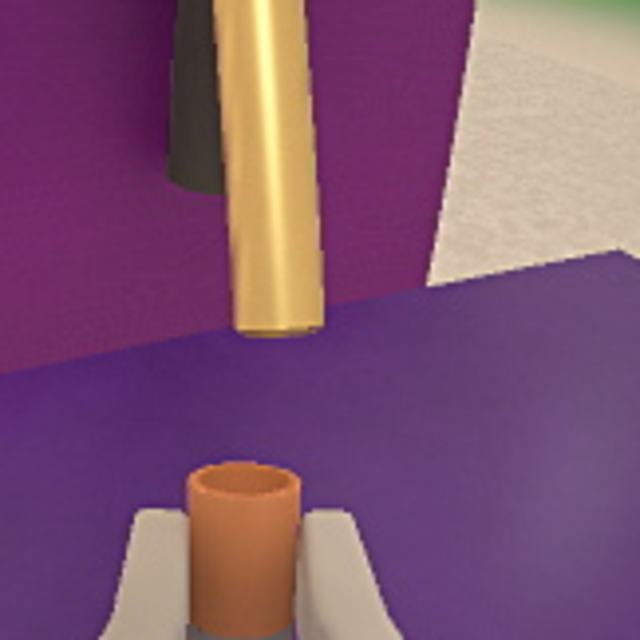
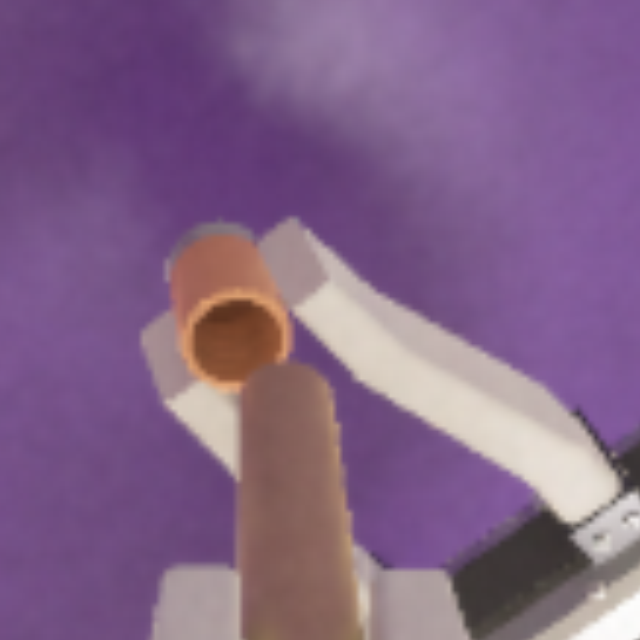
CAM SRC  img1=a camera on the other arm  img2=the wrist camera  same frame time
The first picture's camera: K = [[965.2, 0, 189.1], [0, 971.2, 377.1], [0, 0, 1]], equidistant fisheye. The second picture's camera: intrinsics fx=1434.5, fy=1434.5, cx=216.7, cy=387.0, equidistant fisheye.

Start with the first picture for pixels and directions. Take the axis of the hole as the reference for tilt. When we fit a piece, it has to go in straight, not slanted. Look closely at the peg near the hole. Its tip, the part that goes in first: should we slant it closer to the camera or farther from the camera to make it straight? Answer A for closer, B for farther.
B
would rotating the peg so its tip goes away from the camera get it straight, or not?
yes
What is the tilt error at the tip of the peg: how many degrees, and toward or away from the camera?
4° toward the camera
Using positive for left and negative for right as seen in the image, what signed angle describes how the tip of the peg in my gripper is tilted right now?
-5°
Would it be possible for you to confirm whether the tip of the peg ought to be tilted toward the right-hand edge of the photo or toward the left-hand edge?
It ought to be tilted toward the left-hand edge.
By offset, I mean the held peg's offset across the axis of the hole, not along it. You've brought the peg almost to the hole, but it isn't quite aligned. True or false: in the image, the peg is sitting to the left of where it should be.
False
